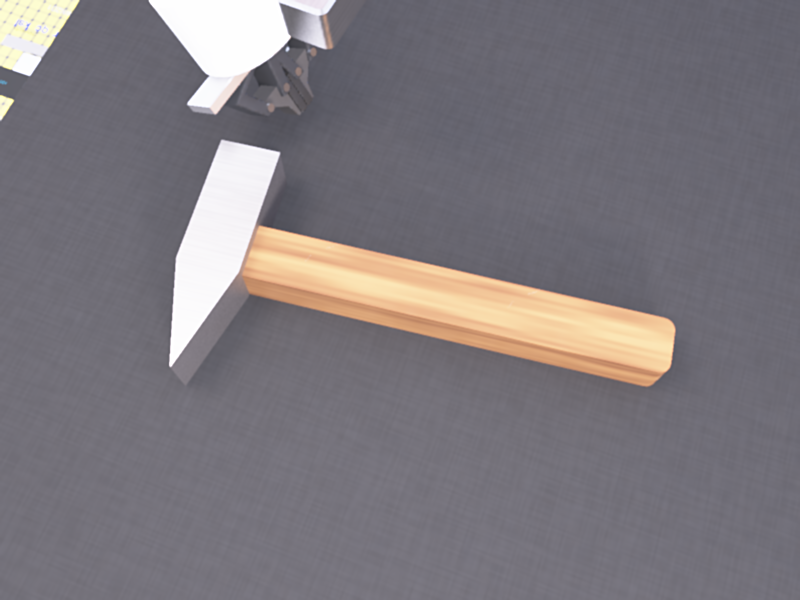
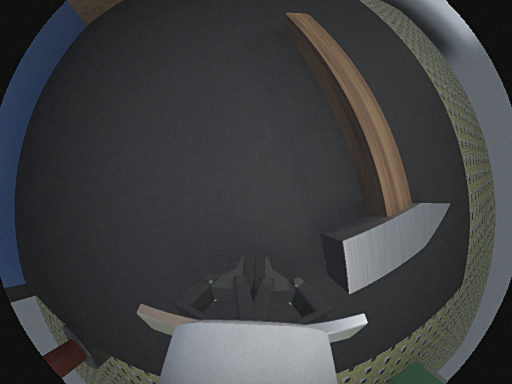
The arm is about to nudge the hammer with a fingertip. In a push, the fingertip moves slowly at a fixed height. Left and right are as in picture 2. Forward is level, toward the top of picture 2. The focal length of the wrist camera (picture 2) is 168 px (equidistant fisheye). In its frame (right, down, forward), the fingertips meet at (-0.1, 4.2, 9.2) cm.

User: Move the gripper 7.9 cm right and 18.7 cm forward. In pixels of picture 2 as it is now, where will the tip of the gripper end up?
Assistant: (334, 48)

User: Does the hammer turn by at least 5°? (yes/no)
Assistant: yes

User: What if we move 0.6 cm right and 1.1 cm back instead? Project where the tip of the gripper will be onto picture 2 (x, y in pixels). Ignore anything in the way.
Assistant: (264, 281)

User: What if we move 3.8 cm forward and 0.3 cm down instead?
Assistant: (254, 200)

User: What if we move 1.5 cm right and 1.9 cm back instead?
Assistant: (278, 291)

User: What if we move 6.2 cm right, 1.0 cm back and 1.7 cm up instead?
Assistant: (362, 279)

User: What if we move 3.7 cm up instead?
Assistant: (253, 293)
